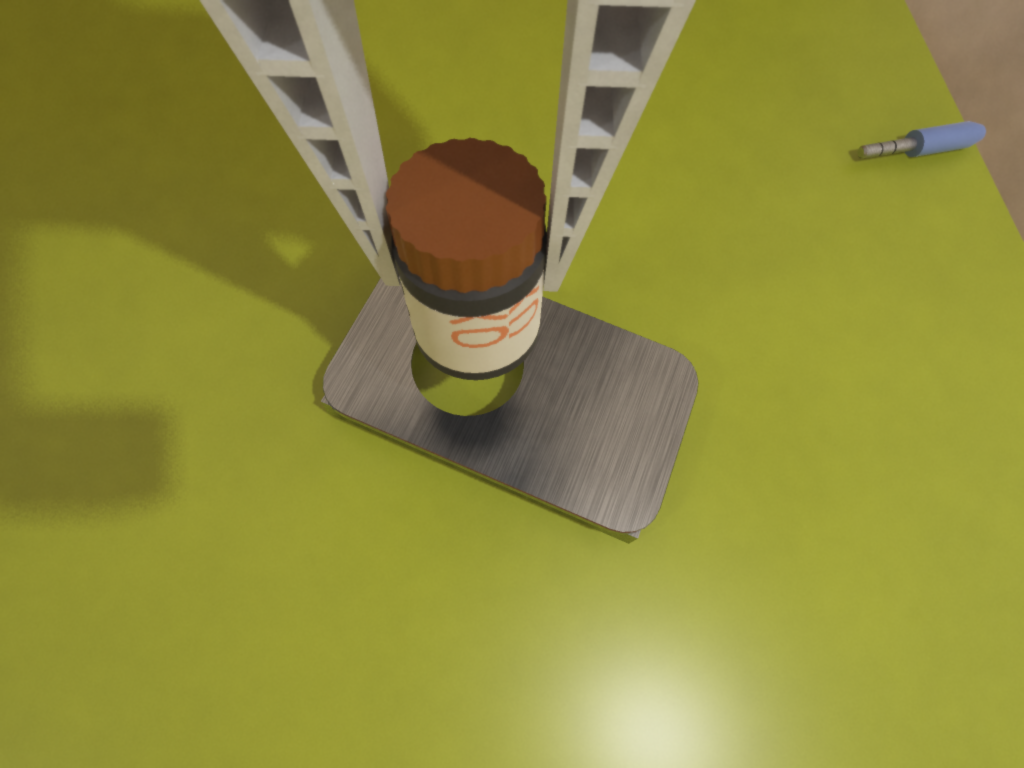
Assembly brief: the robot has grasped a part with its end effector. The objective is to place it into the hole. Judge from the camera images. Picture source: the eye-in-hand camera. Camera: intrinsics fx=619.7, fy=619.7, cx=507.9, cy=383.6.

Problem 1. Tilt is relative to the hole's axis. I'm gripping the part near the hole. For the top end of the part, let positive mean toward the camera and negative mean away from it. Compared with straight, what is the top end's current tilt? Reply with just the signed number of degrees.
-4
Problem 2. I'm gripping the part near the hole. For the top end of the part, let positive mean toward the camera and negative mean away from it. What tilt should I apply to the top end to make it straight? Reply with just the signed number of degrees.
4
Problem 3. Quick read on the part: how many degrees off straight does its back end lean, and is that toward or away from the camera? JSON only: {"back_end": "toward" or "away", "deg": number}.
{"back_end": "away", "deg": 4}
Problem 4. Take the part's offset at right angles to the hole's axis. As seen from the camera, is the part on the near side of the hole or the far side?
near
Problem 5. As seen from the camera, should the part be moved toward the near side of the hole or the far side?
far
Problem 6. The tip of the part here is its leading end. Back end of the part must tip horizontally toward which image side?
Right
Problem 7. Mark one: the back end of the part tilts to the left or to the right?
left
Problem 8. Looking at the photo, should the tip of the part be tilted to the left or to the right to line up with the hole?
To the left.
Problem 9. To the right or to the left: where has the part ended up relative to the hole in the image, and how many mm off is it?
To the right, 2.6 mm
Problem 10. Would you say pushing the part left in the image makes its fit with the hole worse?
No
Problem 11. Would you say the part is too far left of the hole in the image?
No
